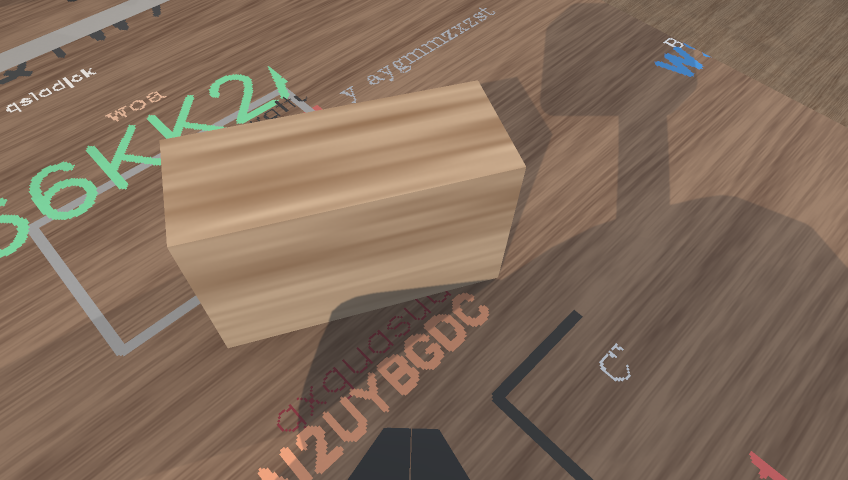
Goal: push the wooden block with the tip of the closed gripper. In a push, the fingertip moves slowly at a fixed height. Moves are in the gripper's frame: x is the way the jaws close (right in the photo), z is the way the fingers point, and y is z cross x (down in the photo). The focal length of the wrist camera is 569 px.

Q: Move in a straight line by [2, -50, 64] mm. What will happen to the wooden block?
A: It slides, and turns counterclockwise by about 40° (seen from above).

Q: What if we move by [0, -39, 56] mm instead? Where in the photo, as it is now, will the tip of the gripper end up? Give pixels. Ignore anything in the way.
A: [419, 188]

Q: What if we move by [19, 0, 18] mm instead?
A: [496, 391]

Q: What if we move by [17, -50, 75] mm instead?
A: [476, 143]
